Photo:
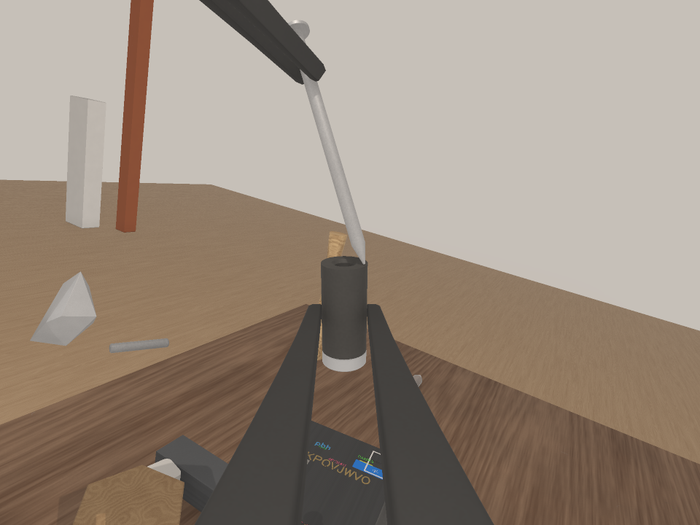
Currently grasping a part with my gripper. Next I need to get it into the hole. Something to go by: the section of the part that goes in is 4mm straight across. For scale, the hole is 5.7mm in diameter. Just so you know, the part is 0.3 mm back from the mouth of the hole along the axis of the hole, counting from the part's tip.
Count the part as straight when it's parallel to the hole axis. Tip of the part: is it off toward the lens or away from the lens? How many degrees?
Toward the lens, 27°

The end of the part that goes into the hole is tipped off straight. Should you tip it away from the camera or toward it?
away

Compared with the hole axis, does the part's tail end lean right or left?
left

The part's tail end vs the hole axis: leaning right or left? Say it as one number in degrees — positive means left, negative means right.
16

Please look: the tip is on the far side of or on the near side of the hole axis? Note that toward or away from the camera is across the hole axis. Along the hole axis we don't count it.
near side
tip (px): [364, 264]
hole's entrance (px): [344, 262]
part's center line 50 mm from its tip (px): [317, 106]
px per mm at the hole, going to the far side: 1.0
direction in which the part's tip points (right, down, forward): [0.27, 0.95, -0.17]
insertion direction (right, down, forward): [0.00, 0.96, 0.29]
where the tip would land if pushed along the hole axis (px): [364, 265]
